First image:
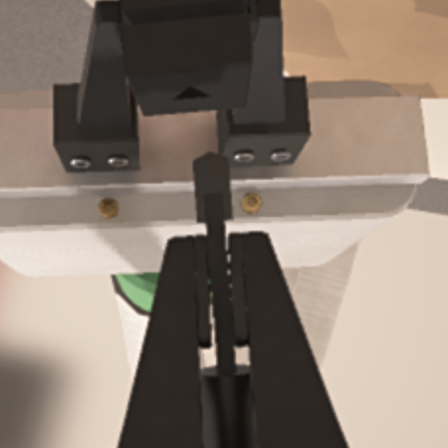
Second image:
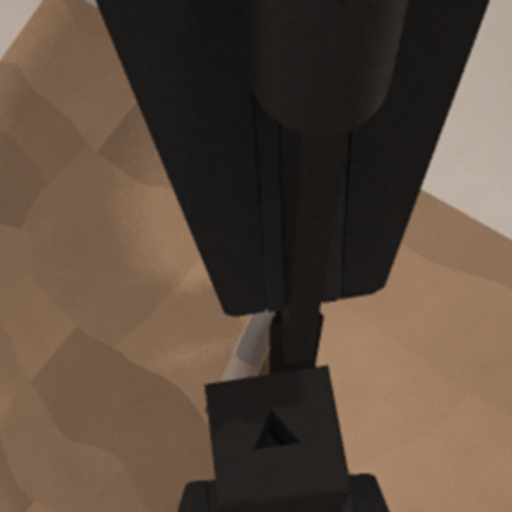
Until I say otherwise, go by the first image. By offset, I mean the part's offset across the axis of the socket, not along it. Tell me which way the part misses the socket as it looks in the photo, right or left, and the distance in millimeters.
Right, 2 millimeters
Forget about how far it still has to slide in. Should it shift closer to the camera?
No
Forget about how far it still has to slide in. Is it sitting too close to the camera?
Yes
